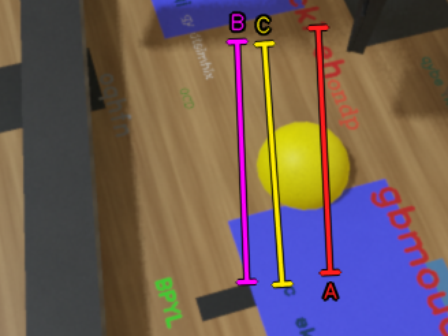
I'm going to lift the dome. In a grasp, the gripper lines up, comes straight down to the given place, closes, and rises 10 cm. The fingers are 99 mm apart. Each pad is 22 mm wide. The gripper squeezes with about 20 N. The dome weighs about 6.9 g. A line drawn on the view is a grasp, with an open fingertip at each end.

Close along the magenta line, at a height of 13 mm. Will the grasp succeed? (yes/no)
no
